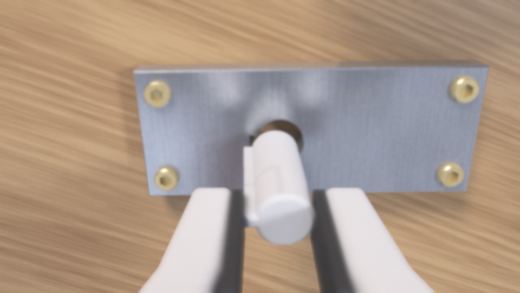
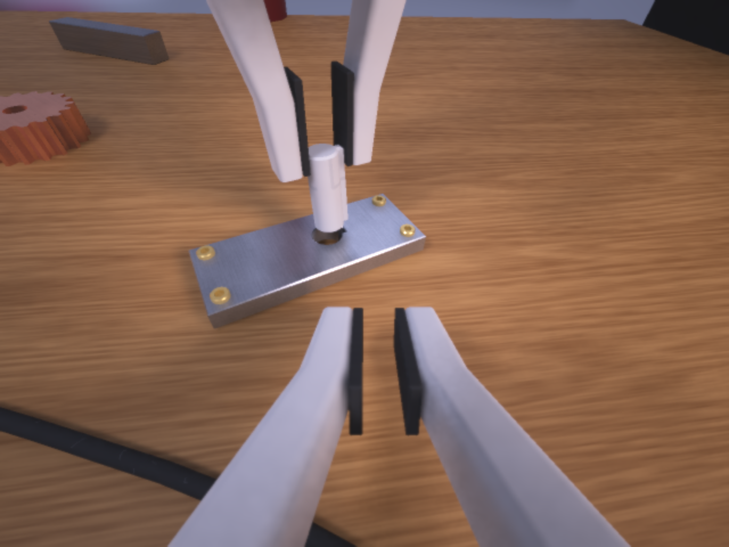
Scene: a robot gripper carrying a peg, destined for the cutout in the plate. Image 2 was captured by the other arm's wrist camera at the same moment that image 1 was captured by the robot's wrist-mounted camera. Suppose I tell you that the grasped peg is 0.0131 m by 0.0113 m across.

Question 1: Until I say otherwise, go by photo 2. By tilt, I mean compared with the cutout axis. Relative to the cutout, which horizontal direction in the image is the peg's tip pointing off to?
Right
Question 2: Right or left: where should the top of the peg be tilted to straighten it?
right
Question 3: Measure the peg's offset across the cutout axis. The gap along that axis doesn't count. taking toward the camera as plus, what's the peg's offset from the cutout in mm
-1.3 mm
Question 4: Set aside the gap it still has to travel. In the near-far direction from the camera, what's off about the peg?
It's too far from the camera.
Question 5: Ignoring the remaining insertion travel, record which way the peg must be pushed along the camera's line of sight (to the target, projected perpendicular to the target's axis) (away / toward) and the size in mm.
Toward, 1.3 mm
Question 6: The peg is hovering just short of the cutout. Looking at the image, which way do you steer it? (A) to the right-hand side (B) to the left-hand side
B
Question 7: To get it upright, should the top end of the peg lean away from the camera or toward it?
toward
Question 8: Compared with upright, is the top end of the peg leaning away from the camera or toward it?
away
